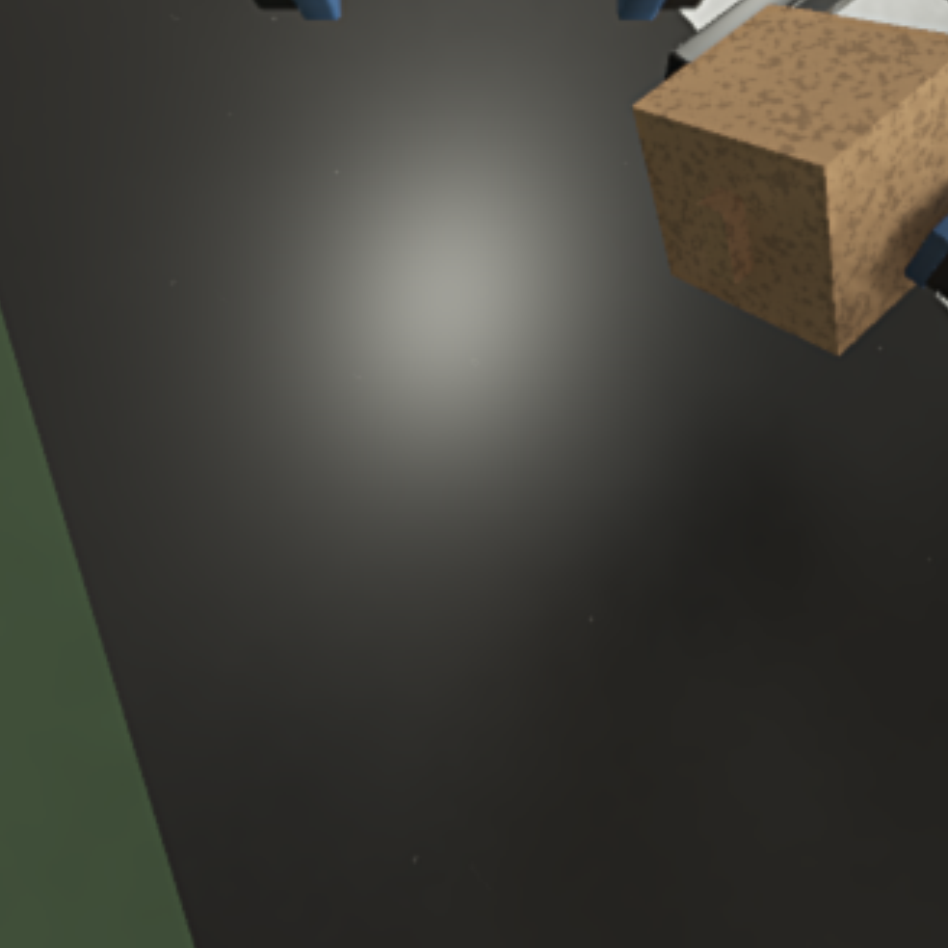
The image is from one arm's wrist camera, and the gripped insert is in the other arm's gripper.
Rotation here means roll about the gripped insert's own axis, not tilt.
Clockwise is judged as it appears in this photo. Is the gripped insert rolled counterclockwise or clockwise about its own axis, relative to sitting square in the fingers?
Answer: Counterclockwise
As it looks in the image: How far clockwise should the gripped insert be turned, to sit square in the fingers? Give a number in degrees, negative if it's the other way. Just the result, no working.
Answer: 23.7
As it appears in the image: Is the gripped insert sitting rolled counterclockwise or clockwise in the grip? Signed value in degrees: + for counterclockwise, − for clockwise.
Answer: 23.7
